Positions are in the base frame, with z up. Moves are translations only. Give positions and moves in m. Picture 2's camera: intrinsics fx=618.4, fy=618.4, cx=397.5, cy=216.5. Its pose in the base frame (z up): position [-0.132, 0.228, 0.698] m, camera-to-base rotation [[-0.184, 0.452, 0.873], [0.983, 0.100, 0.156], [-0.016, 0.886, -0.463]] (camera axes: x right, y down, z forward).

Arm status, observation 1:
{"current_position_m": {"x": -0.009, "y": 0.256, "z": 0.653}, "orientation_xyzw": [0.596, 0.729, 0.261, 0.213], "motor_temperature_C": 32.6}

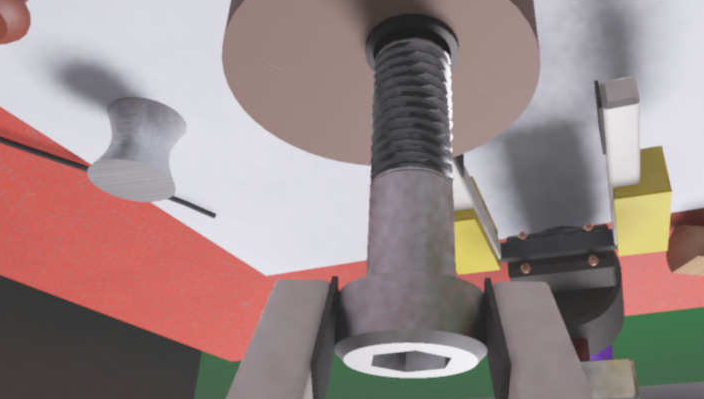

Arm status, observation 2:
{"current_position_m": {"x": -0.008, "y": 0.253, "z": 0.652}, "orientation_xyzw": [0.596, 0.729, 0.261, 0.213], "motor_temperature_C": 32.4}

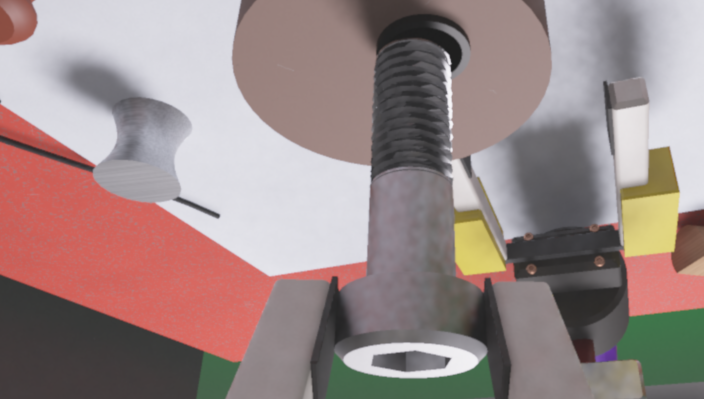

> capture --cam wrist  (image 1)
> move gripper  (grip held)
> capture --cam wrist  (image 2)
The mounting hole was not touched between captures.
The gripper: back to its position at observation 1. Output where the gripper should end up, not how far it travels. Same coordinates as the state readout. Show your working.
Now at {"x": -0.008, "y": 0.253, "z": 0.652}
Move by {"x": -0.001, "y": 0.003, "z": 0.001}
x: -0.008 - 0.001 = -0.009
y: 0.253 + 0.003 = 0.256
z: 0.652 + 0.001 = 0.653
Answer: {"x": -0.009, "y": 0.256, "z": 0.653}

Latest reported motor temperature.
32.4 C
